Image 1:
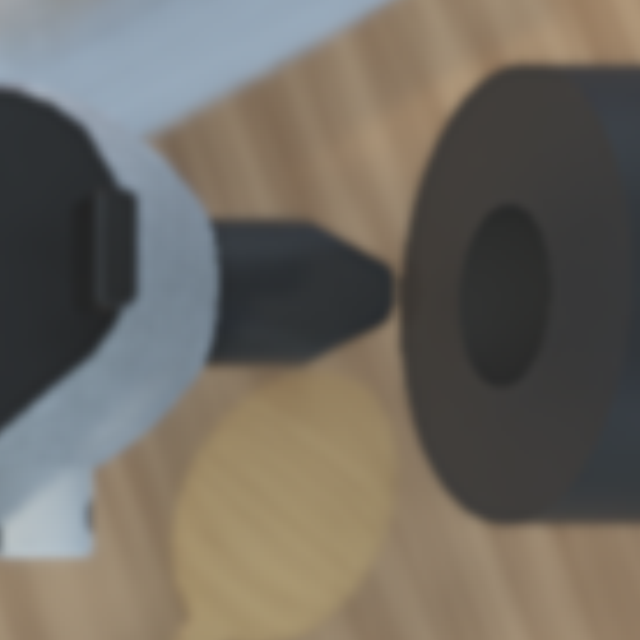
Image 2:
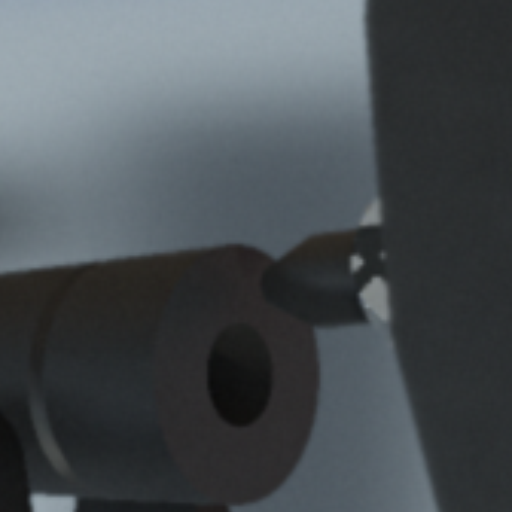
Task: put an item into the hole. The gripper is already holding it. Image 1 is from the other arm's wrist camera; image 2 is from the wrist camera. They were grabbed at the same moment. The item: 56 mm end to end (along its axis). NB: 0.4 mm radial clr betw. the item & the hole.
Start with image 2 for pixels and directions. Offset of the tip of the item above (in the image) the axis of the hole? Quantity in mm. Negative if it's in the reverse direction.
6.2
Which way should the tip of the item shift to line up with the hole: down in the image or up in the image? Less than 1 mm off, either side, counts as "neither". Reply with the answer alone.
down
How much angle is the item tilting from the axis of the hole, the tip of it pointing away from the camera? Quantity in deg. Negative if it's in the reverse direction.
0
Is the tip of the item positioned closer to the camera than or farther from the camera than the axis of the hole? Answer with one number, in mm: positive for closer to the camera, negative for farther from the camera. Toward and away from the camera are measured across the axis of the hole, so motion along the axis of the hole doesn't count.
-1.1
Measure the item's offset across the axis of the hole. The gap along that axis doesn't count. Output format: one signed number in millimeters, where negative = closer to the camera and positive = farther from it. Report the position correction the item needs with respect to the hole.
-1.1
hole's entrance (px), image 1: (503, 296)
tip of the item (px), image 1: (381, 294)
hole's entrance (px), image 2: (240, 375)
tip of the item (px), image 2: (273, 285)
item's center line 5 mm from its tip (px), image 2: (339, 279)
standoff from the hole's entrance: 2.2 mm
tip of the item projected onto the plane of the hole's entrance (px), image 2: (246, 287)
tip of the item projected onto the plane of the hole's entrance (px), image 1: (430, 294)
